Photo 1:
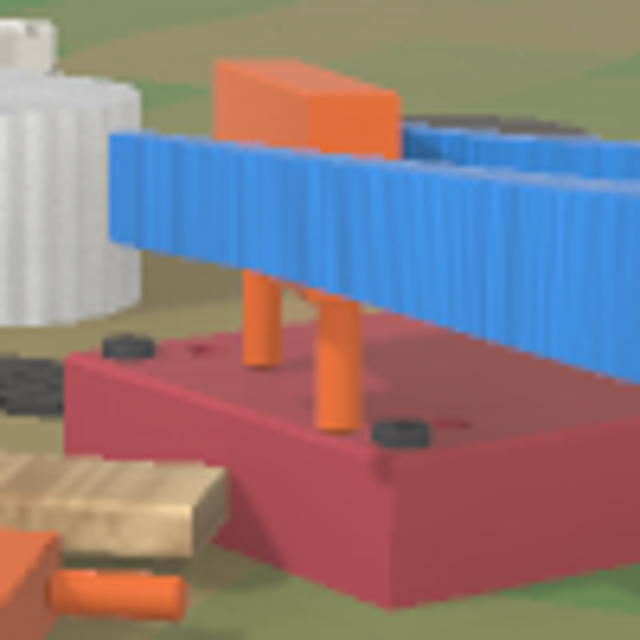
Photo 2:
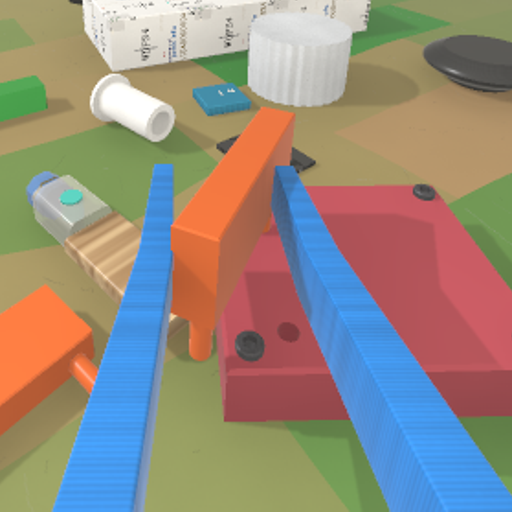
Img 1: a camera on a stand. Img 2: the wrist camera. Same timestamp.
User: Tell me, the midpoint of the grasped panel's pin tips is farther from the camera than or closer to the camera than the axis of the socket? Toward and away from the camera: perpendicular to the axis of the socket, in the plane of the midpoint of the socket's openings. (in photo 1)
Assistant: Closer
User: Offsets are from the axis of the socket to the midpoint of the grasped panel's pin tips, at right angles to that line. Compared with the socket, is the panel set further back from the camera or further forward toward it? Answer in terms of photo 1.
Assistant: Further forward
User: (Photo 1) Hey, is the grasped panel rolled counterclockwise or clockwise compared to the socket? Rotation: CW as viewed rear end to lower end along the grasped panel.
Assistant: Clockwise
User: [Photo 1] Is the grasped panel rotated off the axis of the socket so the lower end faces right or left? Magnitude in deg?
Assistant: Right, 1 degree
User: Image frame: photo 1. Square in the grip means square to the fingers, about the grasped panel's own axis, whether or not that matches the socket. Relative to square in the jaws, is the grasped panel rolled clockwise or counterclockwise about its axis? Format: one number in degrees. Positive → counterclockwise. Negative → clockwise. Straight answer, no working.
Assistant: -26
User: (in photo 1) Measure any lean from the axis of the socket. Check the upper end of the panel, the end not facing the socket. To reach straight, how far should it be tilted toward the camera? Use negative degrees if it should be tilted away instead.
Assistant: 4°
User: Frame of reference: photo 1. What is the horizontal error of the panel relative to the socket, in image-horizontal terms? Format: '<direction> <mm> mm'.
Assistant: left 2.7 mm
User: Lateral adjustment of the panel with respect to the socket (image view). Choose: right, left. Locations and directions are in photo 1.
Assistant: Right
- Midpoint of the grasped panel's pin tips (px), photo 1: (298, 397)
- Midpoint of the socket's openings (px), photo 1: (322, 385)
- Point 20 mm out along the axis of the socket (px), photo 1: (326, 208)
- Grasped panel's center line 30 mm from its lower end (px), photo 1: (300, 118)
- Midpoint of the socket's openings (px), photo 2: (270, 257)
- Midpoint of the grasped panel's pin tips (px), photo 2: (235, 281)
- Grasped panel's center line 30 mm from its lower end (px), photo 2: (244, 175)
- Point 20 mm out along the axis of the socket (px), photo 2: (276, 195)
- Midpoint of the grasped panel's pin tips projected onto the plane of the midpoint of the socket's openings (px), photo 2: (235, 286)
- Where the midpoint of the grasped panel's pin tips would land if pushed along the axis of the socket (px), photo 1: (297, 413)
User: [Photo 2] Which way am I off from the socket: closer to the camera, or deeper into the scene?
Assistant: Closer to the camera.
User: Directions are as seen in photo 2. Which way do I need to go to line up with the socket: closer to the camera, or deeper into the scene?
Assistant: Deeper into the scene.
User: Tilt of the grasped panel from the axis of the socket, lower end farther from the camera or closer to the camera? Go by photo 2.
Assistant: Closer
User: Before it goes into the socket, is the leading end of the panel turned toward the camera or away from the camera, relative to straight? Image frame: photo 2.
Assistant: toward
